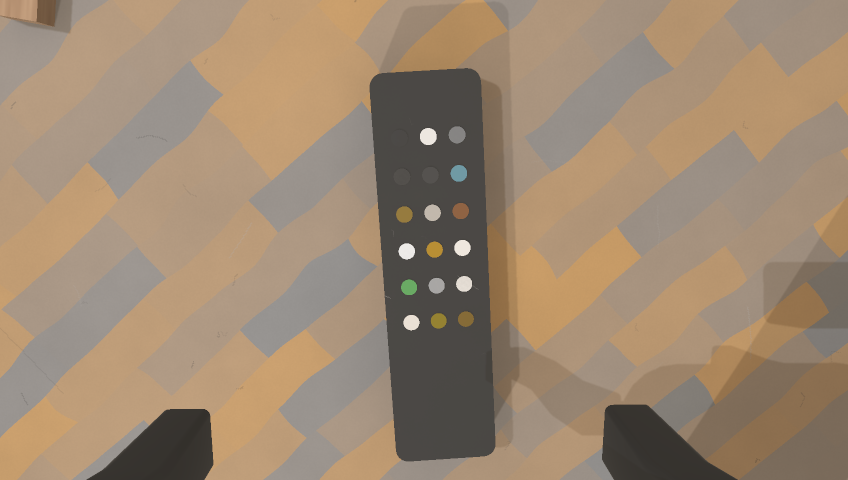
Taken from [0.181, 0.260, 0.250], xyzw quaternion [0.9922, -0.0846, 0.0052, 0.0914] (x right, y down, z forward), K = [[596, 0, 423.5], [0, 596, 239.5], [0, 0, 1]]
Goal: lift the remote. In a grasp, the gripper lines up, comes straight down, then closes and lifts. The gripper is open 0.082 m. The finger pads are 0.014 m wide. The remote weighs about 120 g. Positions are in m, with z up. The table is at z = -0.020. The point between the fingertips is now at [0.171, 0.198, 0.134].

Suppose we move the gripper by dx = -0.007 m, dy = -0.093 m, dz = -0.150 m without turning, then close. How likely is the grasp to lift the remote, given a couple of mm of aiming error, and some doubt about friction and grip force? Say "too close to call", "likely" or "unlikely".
unlikely
